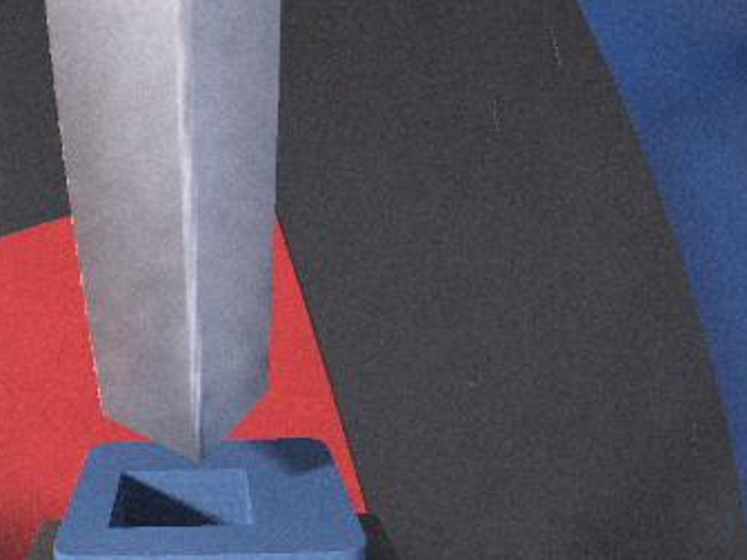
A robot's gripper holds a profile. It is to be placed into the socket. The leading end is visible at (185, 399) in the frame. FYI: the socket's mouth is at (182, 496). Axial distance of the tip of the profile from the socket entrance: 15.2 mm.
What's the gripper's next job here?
Tilt the profile's rear end 26 deg away from the viewer, pivoting on its leading end. Roll it 35 deg anticlockwise, as seen from its rear end. Move the profile 1.0 mm to the left and 3.9 mm toward the viewer. Then guide it straight in.
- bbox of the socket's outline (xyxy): [107, 468, 253, 527]
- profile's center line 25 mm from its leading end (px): (178, 269)
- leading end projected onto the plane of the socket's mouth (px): (188, 486)
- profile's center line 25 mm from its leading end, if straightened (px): (181, 243)
